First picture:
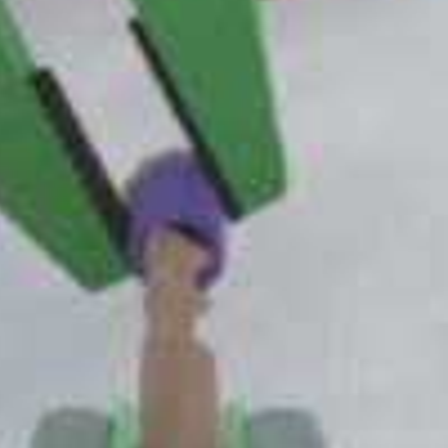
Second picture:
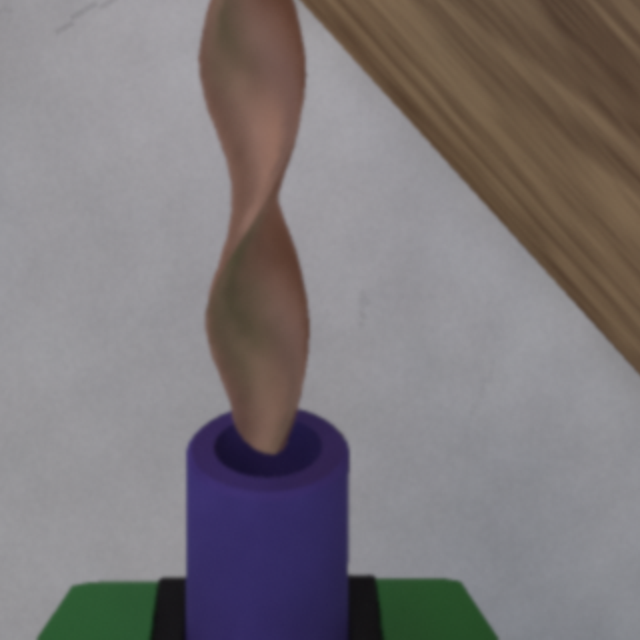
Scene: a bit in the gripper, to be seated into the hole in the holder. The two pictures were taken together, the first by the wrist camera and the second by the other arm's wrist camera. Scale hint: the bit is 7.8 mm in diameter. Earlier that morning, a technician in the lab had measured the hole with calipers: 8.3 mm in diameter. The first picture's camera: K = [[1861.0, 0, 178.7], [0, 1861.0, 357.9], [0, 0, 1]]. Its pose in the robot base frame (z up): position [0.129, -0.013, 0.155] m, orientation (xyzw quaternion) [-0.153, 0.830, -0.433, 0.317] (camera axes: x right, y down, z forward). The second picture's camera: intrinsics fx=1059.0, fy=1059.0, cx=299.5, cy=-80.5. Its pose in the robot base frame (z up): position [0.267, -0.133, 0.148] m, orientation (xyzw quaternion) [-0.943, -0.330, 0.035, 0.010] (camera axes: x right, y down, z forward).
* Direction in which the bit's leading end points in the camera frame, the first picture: [0.00, -0.31, 0.95]
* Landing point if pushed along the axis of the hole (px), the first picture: (177, 243)
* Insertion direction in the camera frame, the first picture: [0.00, -0.35, 0.94]
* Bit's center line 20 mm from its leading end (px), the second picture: (254, 165)
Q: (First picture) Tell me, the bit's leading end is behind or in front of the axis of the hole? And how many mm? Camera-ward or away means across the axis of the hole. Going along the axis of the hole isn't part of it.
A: 1 mm in front
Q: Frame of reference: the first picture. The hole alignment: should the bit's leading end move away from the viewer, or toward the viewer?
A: Away
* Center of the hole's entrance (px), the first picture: (177, 254)
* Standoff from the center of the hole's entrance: 2 mm
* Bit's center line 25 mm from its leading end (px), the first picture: (178, 306)
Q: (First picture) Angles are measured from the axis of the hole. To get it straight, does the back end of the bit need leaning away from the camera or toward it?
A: Away from the camera
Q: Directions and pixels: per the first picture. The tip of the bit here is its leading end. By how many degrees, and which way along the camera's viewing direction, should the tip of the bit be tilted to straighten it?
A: 2° toward the camera
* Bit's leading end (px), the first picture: (177, 249)
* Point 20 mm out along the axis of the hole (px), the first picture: (177, 305)
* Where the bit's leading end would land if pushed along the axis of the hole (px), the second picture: (259, 454)
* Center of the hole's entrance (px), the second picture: (268, 445)
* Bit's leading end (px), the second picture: (259, 424)
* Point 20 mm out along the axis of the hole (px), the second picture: (269, 189)
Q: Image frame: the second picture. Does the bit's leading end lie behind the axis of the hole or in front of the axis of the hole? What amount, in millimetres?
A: 1 mm in front
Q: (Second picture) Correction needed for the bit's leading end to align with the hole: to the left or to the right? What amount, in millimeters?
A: 1 mm right
